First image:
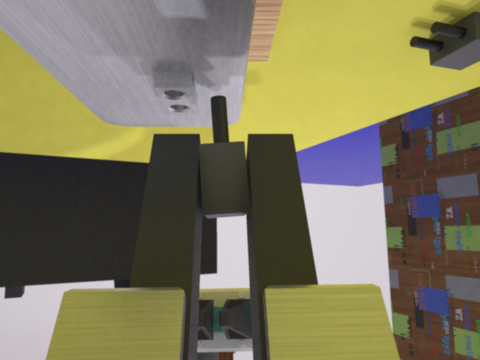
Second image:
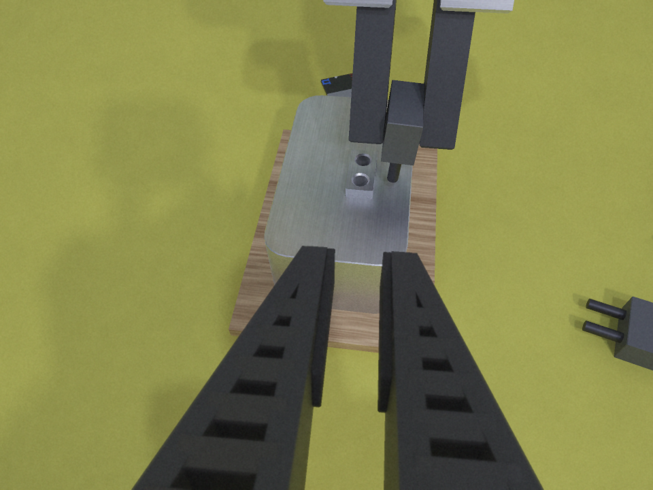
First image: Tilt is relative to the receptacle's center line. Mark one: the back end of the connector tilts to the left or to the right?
right
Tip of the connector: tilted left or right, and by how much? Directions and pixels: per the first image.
Left by 4°
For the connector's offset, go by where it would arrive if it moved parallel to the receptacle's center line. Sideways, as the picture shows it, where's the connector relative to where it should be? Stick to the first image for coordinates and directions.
Too far right
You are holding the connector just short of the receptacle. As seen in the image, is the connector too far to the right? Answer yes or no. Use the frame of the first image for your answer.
Yes
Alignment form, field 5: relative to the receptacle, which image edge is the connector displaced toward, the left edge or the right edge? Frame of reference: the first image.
Right edge
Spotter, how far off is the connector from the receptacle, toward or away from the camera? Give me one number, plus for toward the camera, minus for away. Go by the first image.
+2.1 mm
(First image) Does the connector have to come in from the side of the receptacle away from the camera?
No
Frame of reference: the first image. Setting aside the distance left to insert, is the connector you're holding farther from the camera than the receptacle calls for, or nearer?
Nearer
